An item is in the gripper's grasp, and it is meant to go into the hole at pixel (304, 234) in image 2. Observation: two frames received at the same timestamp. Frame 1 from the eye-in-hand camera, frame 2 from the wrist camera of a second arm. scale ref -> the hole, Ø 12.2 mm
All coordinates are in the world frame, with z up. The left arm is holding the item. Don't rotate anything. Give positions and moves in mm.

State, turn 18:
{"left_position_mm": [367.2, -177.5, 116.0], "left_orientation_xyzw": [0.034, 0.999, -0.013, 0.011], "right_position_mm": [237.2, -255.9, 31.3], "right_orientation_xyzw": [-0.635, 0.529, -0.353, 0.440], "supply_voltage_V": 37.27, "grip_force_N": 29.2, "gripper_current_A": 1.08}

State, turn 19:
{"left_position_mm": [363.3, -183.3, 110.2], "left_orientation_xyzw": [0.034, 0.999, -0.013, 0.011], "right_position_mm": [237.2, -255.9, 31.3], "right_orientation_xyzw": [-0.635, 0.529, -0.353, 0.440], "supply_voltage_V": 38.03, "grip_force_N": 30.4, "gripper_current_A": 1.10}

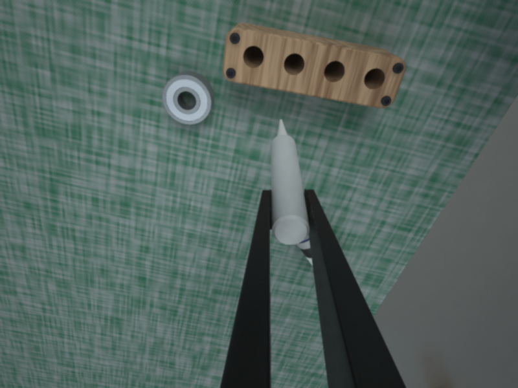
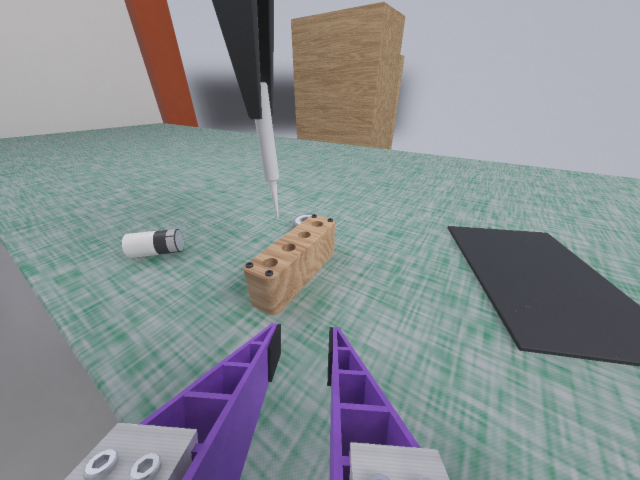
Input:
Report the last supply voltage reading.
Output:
38.03 V
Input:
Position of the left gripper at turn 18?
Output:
[367.2, -177.5, 116.0]
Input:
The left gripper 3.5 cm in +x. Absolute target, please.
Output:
[398.3, -183.3, 110.2]
